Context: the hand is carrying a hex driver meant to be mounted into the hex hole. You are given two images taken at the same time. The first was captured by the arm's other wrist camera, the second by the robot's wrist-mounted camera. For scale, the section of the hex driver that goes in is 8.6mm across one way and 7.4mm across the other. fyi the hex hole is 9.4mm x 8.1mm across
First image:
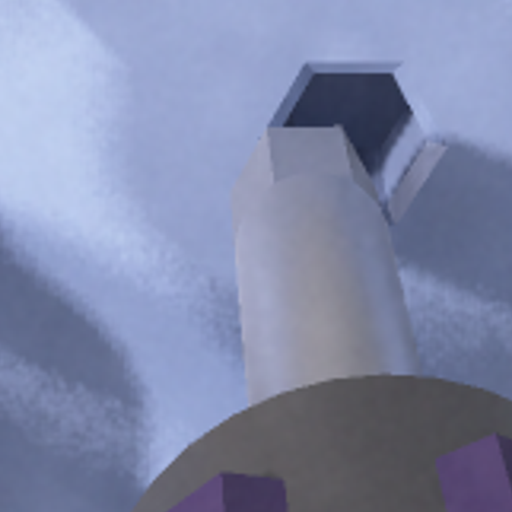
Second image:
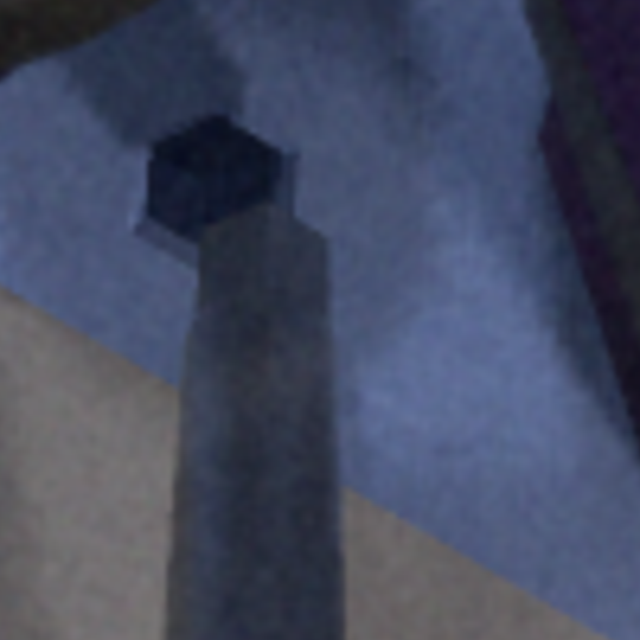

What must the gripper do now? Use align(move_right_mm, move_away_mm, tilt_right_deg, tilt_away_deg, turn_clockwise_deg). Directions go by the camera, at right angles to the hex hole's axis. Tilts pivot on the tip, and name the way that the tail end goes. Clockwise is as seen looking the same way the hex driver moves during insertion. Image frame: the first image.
align(3.0, 0.0, -3, 3, 0)
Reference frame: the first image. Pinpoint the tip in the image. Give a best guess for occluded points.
(303, 188)
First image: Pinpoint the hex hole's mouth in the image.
(351, 146)
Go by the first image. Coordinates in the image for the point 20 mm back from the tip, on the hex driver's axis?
(324, 321)
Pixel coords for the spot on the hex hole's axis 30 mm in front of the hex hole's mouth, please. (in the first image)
(368, 372)
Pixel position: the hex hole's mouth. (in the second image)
(213, 191)
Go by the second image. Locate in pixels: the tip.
(262, 261)
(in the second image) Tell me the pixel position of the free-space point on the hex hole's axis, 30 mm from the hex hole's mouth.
(235, 475)
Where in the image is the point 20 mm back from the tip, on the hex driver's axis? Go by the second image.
(258, 462)
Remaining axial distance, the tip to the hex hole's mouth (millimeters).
6 mm
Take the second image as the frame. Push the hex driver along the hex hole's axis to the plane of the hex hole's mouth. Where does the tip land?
(256, 213)
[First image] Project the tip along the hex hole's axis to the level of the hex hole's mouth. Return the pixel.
(301, 149)
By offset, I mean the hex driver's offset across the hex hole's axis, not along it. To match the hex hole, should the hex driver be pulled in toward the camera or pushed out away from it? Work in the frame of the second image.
Pulled in
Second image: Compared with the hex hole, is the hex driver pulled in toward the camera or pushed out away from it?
Pushed out
